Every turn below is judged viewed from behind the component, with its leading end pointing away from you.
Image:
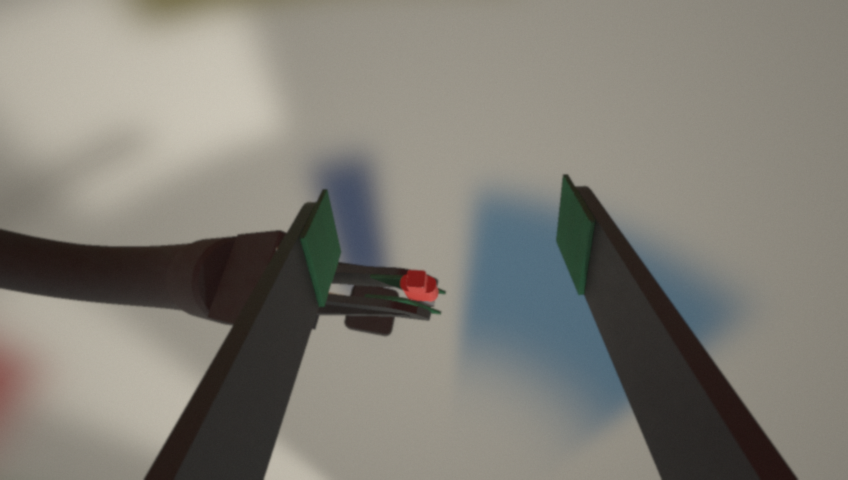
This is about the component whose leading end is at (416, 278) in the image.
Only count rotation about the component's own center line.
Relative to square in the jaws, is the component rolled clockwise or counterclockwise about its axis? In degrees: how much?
Clockwise, 7.6°
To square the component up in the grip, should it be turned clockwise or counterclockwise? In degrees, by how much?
Counterclockwise, 7.6°
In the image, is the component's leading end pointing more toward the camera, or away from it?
Toward
